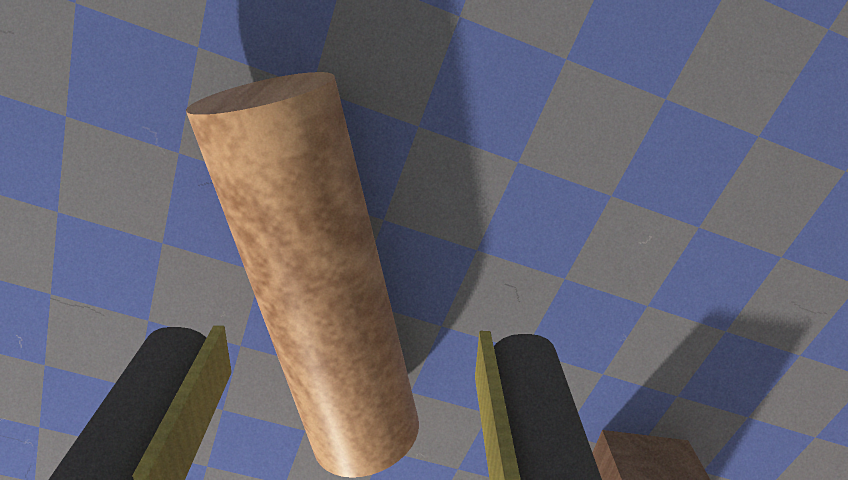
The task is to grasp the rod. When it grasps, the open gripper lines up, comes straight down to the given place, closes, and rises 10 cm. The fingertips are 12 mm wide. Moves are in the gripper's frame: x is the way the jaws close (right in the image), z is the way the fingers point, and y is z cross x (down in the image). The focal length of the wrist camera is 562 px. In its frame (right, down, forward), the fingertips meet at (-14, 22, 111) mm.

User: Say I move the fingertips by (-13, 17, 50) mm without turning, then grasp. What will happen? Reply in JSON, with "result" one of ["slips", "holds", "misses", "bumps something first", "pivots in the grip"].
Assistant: {"result": "holds"}

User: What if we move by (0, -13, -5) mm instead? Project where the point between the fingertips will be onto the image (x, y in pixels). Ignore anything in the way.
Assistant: (349, 311)

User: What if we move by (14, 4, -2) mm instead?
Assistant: (424, 375)

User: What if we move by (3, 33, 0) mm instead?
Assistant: (371, 469)

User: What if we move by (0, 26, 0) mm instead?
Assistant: (356, 446)

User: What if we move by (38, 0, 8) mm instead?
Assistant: (536, 331)

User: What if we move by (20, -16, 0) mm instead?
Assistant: (460, 285)

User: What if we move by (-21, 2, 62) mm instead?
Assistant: (303, 223)

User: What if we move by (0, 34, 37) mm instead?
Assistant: (368, 363)
